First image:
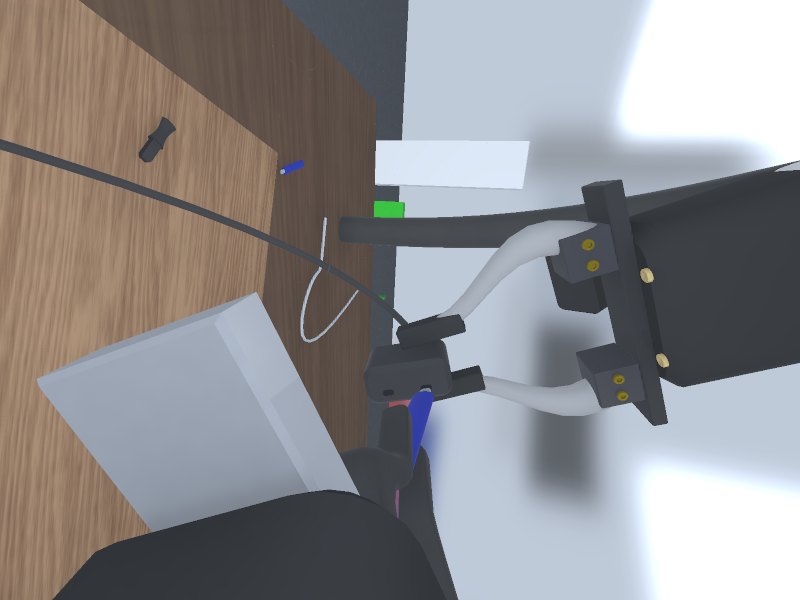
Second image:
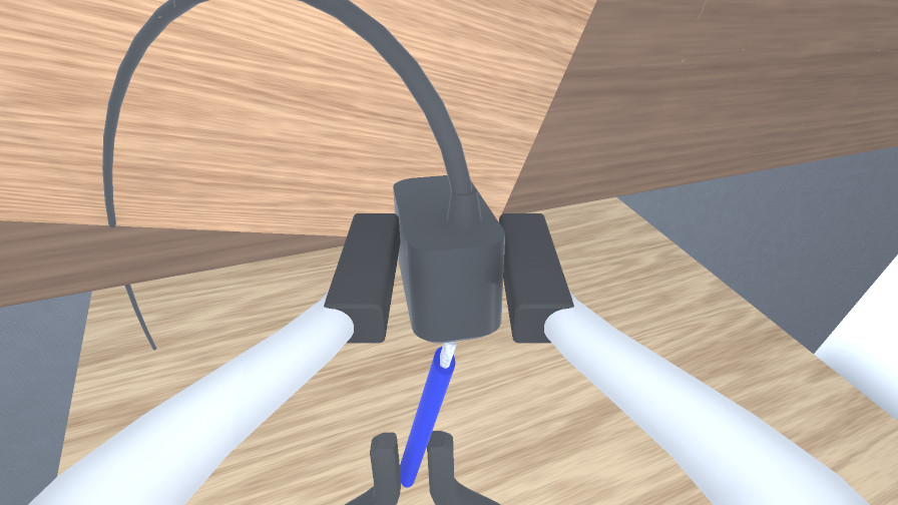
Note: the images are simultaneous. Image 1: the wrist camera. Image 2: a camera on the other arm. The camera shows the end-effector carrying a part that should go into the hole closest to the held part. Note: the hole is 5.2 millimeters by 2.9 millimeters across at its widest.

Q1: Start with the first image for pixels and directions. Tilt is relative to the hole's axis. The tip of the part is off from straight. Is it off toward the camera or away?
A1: away
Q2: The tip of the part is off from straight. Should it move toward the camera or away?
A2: toward
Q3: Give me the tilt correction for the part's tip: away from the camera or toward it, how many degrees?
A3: Toward the camera, 12.5°
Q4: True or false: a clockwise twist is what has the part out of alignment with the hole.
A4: False
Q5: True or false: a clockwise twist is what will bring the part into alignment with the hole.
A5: True
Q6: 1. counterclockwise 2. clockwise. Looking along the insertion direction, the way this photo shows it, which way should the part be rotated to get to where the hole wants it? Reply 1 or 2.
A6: 2
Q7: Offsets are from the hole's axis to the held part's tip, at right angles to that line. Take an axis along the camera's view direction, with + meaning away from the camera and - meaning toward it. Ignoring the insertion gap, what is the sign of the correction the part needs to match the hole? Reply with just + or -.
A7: +
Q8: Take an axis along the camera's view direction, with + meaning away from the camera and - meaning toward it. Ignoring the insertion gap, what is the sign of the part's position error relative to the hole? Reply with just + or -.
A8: -
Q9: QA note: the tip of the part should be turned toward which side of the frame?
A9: Left
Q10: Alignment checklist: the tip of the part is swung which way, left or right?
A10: right
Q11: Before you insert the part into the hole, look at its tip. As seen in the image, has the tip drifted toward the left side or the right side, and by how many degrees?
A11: The right side, 8.8 degrees
